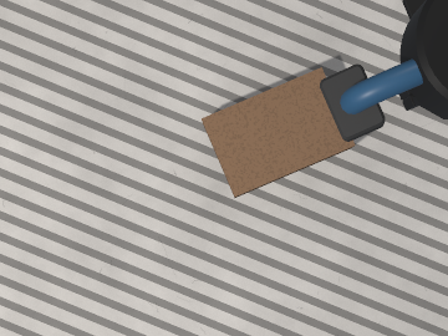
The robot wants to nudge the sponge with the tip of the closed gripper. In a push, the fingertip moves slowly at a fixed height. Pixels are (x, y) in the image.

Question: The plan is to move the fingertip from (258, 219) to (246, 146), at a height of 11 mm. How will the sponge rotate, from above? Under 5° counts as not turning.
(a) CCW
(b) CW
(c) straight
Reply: b
